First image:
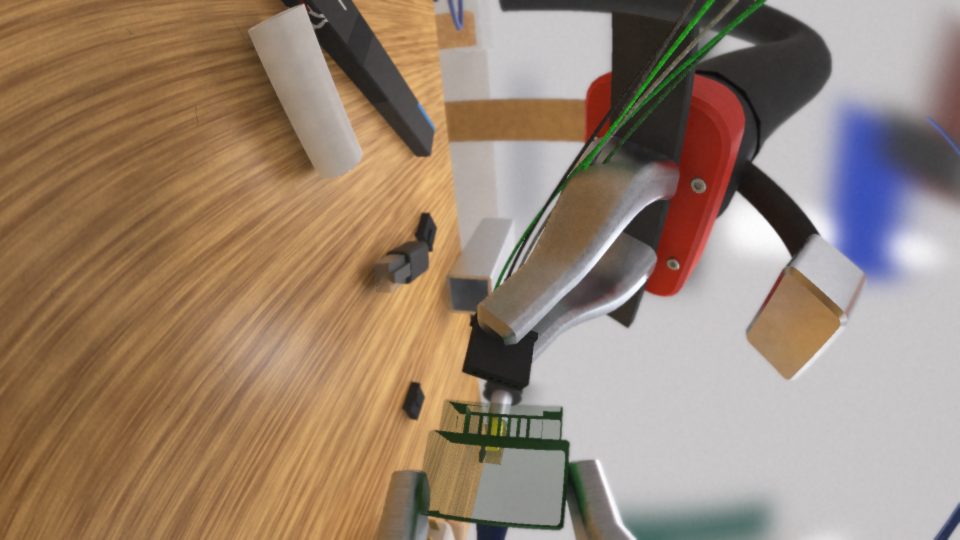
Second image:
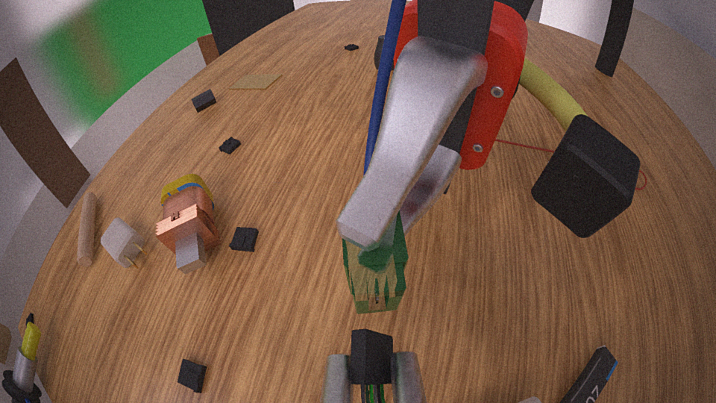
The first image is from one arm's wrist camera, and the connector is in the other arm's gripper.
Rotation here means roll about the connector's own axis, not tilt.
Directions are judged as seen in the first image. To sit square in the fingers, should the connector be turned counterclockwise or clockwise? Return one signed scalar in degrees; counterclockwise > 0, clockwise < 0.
31
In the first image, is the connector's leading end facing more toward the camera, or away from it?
Toward
